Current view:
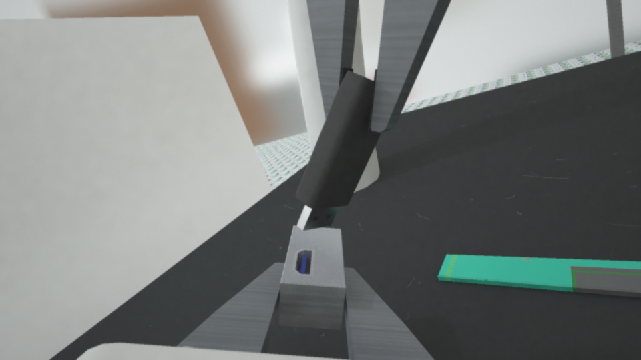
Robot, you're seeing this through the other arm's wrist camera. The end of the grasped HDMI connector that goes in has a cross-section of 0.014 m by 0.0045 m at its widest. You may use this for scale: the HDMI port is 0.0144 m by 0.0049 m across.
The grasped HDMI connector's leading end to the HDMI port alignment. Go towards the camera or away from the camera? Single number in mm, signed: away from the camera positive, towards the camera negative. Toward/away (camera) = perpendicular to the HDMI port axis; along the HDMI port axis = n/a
-0.3

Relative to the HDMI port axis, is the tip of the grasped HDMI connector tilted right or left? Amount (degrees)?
left, 18°

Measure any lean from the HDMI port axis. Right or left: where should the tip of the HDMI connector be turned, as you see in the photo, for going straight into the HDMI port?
right

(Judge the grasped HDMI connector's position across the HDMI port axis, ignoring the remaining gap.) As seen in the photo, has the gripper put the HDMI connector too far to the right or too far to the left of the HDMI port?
It has put it too far to the right.

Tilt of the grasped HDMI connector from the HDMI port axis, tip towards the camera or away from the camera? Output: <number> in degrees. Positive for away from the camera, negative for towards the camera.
0

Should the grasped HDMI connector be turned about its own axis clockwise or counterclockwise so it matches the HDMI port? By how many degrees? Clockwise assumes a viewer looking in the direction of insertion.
counterclockwise, 42°

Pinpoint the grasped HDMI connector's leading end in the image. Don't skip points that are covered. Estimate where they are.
x=312, y=225

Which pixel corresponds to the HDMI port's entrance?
x=303, y=261

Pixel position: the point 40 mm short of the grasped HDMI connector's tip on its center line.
x=362, y=108

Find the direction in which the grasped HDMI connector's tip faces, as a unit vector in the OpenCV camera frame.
[-0.37, 0.88, 0.30]

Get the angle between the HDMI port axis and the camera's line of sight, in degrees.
57°

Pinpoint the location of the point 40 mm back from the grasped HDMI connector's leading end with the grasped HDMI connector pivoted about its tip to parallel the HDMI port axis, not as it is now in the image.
x=321, y=98

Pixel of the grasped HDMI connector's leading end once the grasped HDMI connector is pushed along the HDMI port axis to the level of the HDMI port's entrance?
x=310, y=261
